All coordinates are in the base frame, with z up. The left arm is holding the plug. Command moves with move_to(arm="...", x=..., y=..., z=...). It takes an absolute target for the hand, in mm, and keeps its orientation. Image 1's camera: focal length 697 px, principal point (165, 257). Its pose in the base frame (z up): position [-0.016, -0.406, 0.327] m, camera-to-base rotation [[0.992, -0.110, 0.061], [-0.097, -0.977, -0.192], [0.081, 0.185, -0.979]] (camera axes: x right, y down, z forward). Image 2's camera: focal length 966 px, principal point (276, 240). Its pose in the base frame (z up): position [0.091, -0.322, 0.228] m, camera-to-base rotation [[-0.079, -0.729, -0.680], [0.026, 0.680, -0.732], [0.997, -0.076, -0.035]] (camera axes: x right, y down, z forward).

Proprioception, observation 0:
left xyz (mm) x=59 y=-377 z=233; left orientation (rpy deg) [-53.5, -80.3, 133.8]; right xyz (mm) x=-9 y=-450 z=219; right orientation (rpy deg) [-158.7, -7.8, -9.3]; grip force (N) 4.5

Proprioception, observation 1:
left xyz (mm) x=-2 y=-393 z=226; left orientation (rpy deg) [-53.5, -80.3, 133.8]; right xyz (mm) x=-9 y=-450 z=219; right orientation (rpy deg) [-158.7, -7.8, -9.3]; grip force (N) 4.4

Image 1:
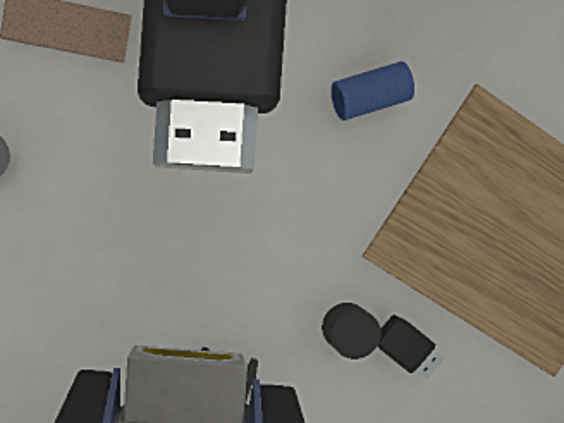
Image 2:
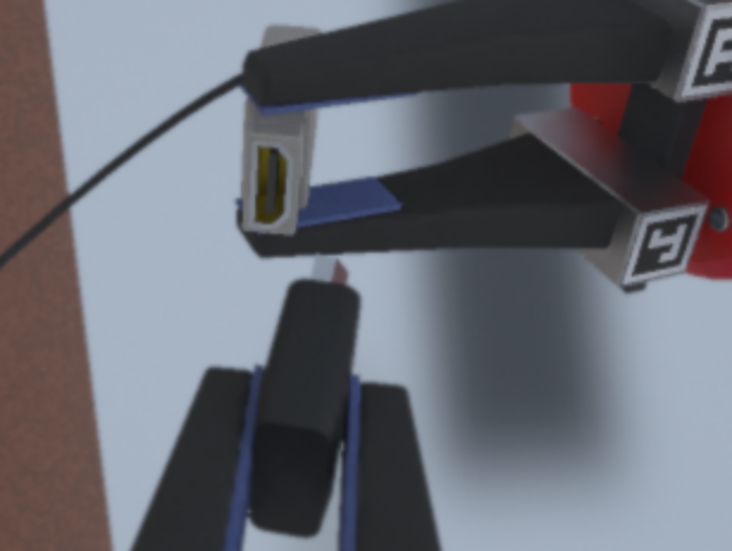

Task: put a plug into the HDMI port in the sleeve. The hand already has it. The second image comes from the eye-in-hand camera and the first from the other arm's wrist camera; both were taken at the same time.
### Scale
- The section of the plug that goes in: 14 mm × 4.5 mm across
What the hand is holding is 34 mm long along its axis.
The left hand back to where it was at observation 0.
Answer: move_to(arm="left", x=59, y=-377, z=233)
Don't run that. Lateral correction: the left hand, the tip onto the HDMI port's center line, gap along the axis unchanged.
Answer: move_to(arm="left", x=-1, y=-394, z=216)
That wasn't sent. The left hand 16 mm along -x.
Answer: move_to(arm="left", x=-18, y=-393, z=226)
